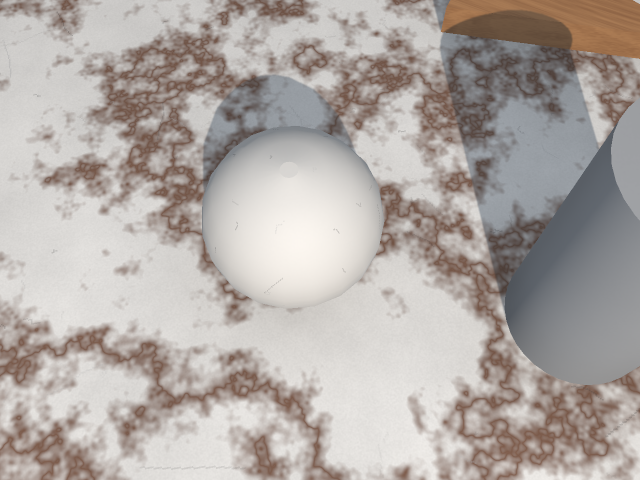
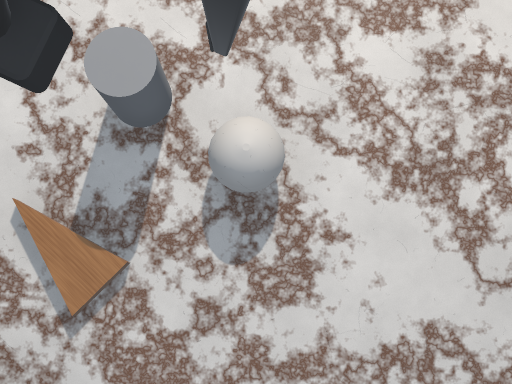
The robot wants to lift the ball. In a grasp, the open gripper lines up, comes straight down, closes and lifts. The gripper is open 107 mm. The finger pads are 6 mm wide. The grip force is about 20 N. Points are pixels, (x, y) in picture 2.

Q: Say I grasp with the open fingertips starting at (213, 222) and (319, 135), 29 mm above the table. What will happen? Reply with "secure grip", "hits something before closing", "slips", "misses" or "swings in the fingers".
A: slips
